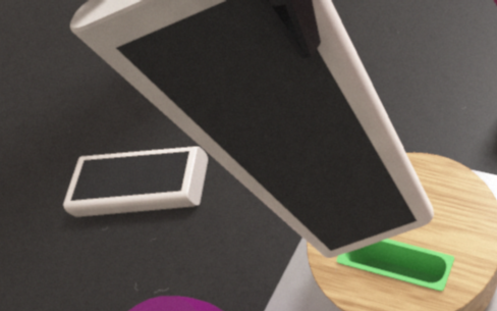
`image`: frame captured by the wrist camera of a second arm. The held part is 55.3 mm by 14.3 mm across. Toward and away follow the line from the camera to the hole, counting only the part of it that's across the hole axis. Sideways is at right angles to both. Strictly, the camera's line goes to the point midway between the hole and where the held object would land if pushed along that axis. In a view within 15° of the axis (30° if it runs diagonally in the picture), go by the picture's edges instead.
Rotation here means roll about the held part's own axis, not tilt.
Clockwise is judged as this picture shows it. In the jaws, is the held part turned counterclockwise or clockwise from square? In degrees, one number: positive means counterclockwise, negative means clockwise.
31

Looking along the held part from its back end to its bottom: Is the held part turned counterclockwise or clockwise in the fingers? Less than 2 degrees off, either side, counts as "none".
Counterclockwise

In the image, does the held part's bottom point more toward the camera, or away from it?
Away
